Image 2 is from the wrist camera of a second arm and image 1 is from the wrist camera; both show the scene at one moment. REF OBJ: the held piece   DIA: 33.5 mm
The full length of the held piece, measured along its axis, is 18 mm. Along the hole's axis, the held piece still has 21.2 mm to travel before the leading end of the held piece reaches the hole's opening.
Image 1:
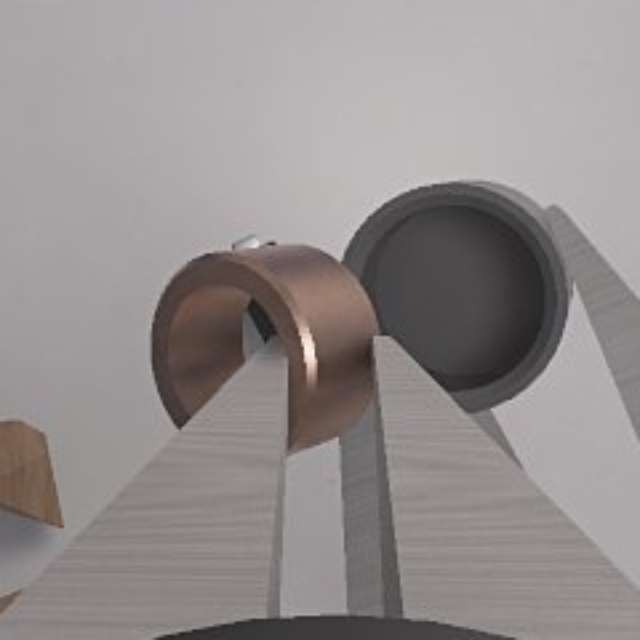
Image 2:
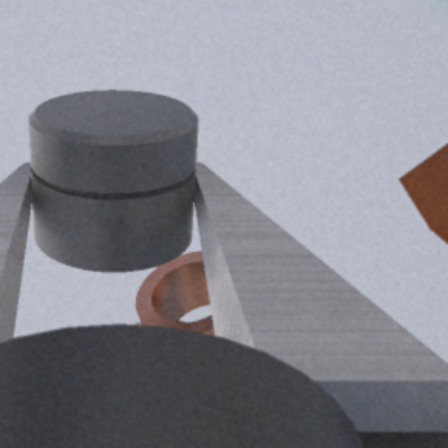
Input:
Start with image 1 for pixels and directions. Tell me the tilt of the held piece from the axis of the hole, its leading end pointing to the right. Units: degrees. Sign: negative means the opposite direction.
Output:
22
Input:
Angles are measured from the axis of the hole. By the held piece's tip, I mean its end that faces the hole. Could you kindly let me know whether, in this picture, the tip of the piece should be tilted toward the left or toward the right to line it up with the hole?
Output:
The tip should be tilted toward the left.
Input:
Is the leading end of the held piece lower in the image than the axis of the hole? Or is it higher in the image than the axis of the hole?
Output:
lower
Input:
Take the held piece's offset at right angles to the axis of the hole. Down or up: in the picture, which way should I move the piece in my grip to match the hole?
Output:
up
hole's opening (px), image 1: (448, 300)
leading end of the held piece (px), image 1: (297, 344)
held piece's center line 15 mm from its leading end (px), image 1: (237, 359)
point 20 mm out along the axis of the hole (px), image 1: (431, 316)
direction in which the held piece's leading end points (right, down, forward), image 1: [0.59, -0.15, 0.79]
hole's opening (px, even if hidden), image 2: (113, 231)
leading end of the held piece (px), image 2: (191, 290)
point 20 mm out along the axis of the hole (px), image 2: (112, 295)
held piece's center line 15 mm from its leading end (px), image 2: (205, 326)
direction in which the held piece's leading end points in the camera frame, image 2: [-0.34, -0.81, -0.48]
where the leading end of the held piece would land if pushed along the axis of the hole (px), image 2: (195, 223)
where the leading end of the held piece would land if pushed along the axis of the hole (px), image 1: (328, 325)
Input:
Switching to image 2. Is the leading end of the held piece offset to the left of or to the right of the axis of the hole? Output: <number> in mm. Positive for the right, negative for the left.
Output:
21.8
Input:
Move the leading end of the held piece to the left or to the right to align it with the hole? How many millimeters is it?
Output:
left, 21.8 mm
